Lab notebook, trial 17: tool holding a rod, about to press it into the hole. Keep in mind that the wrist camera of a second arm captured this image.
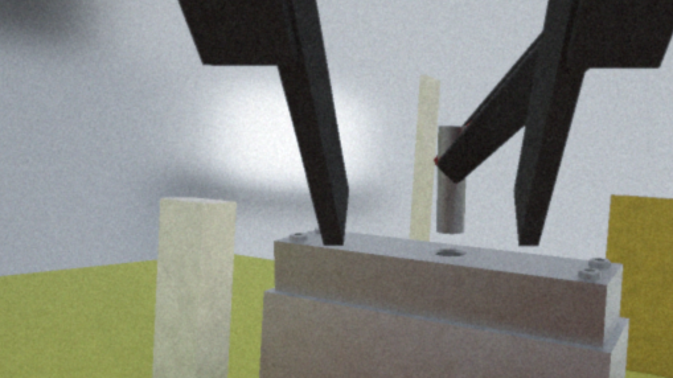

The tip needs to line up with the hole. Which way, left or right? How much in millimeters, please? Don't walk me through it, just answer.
0 mm
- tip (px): (450, 231)
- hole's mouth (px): (449, 252)
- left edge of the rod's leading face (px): (436, 231)
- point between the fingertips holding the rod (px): (444, 172)
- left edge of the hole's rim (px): (435, 252)
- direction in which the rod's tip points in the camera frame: [-0.02, 0.99, 0.17]
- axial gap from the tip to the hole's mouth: 6 mm
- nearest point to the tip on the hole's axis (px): (450, 231)
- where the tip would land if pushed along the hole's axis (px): (449, 252)
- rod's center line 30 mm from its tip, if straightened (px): (452, 129)
